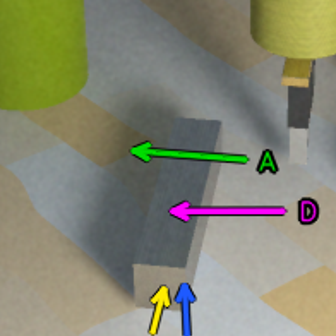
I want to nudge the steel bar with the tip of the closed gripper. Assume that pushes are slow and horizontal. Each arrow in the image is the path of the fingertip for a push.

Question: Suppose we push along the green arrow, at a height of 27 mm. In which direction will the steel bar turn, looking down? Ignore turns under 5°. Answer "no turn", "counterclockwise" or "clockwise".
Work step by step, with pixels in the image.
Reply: The push goes from [245, 159] to [134, 150].
In the image, it goes mostly left.
The center of mass is at [180, 209]. Projected to the push's height, it's at [180, 194].
The push's line passes above the center of mass.
Pushing left, above the center of mass, turns it counterclockwise.
Answer: counterclockwise
